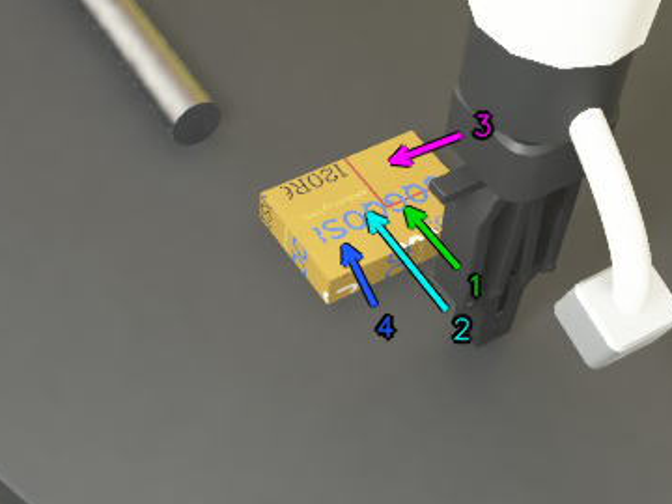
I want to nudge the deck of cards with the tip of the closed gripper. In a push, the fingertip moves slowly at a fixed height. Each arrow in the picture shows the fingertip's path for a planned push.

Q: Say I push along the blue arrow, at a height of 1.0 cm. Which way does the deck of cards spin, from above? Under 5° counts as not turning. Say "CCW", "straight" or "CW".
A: CW
